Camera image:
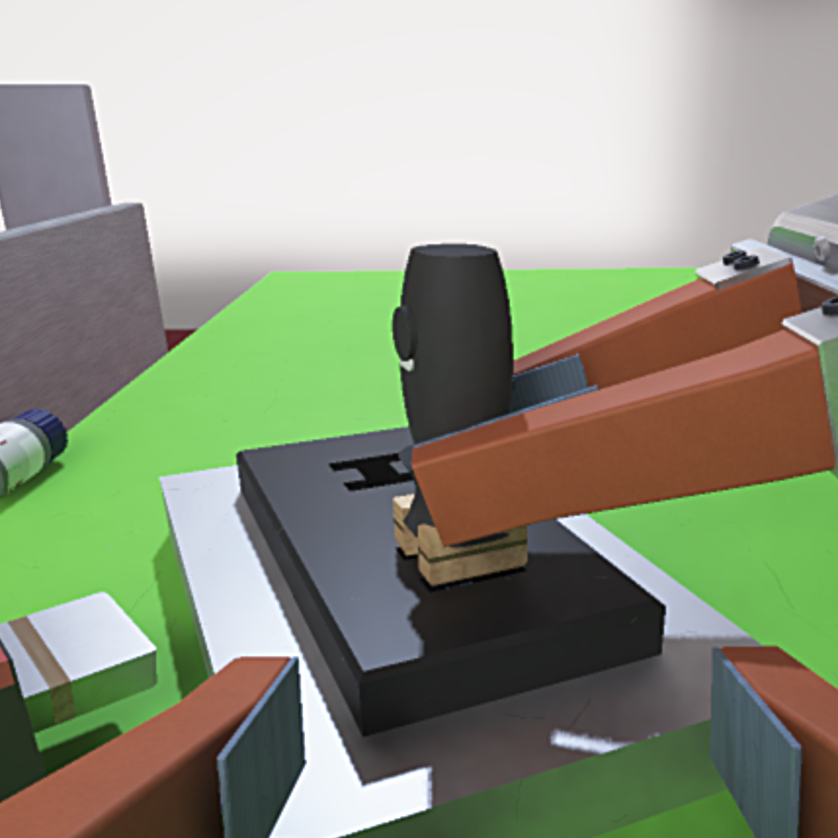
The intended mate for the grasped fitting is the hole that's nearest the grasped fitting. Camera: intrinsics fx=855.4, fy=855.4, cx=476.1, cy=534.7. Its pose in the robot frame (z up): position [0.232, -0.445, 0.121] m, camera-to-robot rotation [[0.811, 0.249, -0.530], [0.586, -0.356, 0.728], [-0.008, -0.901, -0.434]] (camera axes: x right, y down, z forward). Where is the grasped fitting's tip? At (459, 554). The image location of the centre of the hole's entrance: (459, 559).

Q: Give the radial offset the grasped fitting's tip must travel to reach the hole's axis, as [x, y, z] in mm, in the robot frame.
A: [-0.1, 0.1, 0.0]
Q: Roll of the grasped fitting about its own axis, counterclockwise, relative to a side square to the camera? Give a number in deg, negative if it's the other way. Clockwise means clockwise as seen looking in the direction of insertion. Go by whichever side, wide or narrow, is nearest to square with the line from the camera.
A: +22.2
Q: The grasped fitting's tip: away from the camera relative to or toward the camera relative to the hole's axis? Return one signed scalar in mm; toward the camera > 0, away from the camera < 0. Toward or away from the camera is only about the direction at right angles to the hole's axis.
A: +0.1
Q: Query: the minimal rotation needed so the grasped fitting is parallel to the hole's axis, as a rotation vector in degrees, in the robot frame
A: [0, 0, 0]
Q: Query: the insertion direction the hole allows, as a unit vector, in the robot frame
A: [0.00, 0.00, -1.00]
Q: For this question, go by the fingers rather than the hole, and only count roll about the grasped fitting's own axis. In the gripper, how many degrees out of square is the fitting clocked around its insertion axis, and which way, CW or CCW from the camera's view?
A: 21.6° CCW
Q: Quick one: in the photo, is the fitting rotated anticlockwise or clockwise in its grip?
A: It's rotated anticlockwise in its grip.
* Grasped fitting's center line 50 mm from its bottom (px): (455, 328)
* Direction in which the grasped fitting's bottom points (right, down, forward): [0.01, 0.90, 0.43]
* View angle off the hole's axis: 62.6°
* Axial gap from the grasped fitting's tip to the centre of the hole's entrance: 1.2 mm
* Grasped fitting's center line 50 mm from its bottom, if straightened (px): (455, 328)
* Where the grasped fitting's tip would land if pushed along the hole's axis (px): (459, 559)
